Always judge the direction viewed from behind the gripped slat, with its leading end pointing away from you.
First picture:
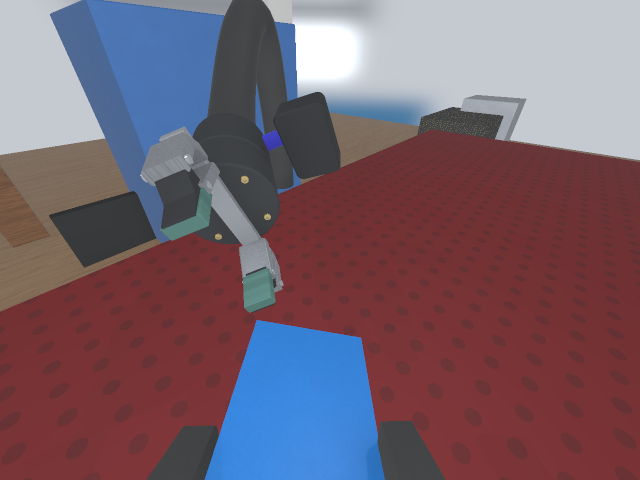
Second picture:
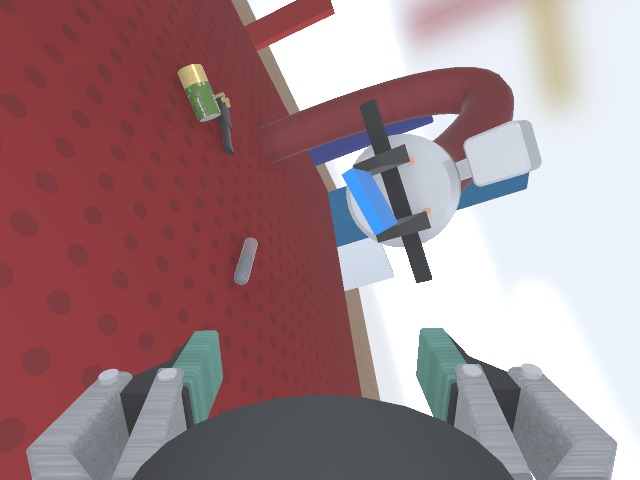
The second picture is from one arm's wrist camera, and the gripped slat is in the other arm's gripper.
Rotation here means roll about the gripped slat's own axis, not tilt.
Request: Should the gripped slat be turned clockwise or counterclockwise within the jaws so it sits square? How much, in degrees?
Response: Counterclockwise, 11.4 degrees

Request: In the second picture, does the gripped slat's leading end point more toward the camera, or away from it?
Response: Toward

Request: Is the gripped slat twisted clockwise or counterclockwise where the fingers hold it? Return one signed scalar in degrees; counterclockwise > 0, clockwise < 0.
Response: -11.4
